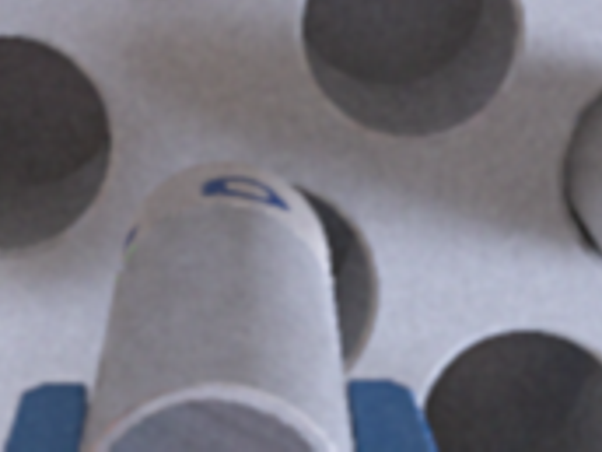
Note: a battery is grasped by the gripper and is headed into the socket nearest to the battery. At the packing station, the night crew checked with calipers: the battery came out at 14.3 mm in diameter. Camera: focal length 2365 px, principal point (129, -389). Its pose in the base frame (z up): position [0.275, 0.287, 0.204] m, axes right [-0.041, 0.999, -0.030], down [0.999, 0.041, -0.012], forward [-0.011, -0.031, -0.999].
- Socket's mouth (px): (264, 291)
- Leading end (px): (224, 263)
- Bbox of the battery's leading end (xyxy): [122, 160, 326, 365]
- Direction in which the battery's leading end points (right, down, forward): [0.05, 0.01, 1.00]
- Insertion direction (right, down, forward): [0.03, 0.01, 1.00]
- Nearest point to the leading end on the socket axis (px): (267, 324)
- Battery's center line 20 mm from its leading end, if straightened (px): (227, 349)
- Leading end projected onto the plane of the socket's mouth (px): (223, 233)
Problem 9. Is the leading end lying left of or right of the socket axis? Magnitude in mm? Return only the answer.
3.0 mm left
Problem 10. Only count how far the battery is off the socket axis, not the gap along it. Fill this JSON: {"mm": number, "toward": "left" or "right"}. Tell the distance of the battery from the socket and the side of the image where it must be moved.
{"mm": 3.0, "toward": "right"}
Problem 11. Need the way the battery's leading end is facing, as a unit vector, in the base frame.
[0.00, 0.02, -1.00]
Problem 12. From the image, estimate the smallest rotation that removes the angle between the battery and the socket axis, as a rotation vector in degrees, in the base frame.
[-1, 0, 0]
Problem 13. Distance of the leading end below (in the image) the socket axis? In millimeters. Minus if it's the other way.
-4.2
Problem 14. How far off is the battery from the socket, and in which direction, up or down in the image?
4.2 mm up
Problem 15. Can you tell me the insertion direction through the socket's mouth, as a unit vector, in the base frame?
[0.00, 0.00, -1.00]
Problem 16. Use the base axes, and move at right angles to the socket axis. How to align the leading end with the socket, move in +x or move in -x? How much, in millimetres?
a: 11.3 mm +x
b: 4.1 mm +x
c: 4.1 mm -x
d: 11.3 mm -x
b
